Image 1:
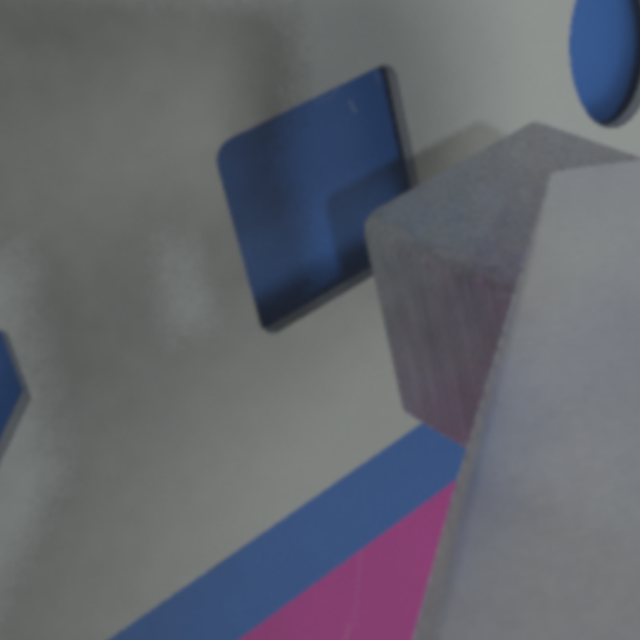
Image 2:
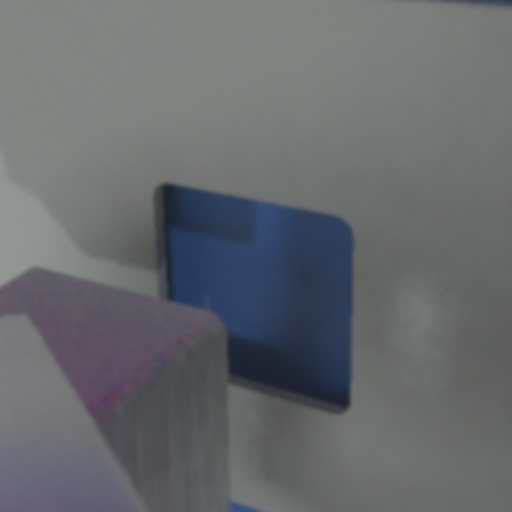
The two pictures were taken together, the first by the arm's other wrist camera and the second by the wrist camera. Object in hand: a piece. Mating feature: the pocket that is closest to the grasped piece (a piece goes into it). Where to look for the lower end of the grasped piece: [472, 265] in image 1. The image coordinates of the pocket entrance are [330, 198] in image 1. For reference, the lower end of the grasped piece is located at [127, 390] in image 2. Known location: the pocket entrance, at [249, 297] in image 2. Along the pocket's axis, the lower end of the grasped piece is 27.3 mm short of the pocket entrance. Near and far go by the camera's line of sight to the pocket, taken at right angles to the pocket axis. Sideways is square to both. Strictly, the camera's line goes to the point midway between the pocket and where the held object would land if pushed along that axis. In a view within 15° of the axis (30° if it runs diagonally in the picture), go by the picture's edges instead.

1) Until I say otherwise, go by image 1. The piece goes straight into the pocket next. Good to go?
Yes. It's lined up and straight, so slide it straight in.
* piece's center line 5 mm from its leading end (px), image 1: [501, 279]
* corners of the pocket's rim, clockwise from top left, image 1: [211, 146], [394, 58], [430, 241], [264, 340]
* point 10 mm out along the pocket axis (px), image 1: [378, 219]
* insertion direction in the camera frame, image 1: [-0.71, -0.23, 0.67]
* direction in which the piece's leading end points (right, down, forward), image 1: [-0.71, -0.24, 0.66]
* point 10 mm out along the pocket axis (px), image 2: [208, 330]
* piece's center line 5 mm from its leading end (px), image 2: [102, 409]
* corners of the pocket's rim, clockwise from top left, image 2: [152, 180], [354, 218], [350, 419], [161, 364]
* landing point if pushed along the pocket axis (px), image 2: [249, 294]
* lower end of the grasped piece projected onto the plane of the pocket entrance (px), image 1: [330, 200]

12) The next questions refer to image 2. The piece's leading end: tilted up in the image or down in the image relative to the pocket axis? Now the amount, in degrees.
1° down
